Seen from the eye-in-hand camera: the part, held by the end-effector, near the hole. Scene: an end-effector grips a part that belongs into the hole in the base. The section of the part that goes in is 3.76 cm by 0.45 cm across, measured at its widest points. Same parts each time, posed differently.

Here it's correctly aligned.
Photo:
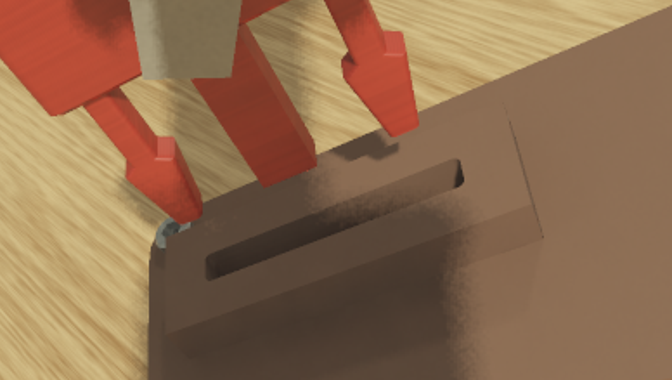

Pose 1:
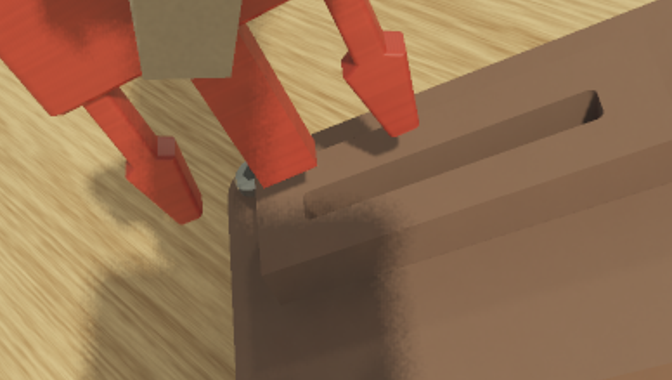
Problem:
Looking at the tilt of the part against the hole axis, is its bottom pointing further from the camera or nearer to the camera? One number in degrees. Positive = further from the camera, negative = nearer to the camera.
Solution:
-1
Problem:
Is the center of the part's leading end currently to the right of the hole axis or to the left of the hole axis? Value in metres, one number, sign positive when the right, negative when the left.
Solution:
-0.0177
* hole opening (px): (442, 157)
